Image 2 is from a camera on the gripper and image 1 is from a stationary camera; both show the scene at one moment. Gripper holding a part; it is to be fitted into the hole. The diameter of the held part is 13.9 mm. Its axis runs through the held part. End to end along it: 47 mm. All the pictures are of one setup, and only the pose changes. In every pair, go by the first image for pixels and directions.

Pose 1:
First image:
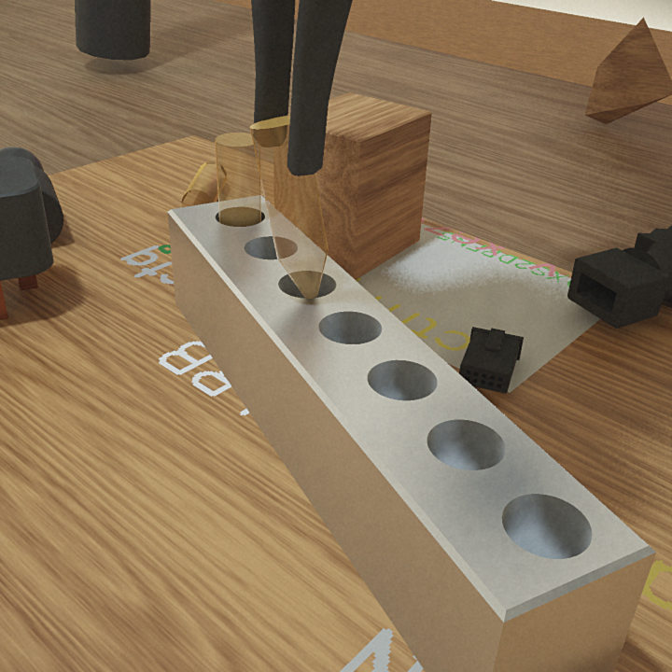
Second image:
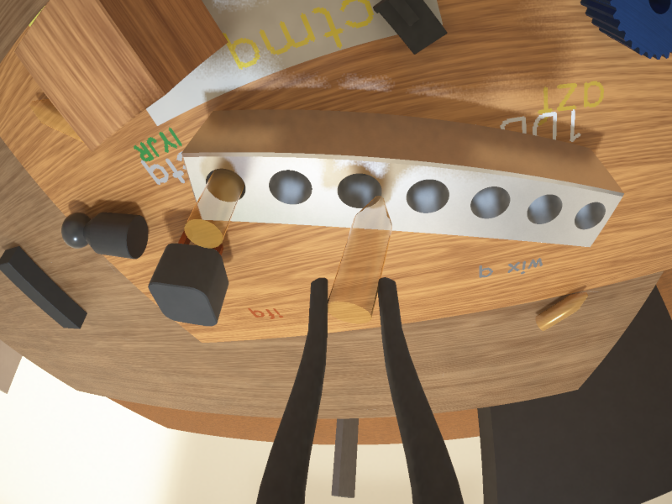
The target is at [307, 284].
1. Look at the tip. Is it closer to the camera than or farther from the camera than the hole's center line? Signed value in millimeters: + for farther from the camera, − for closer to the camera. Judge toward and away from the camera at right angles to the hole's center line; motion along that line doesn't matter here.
-8

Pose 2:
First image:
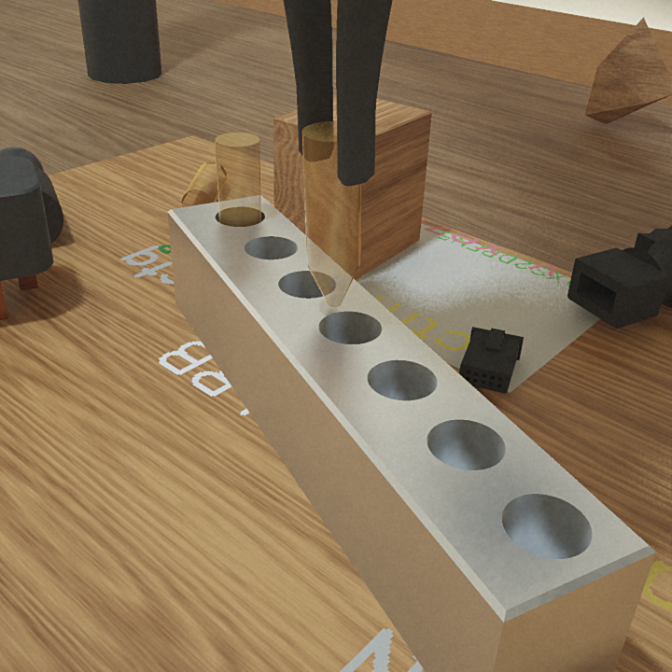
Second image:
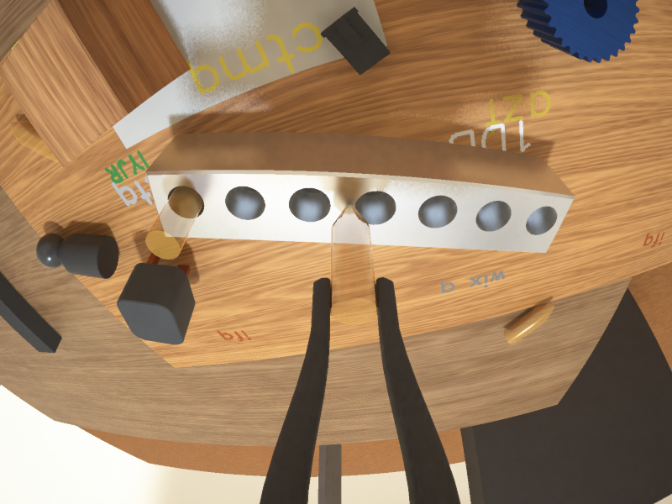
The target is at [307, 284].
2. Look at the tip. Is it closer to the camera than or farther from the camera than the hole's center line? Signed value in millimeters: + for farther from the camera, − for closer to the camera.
-14
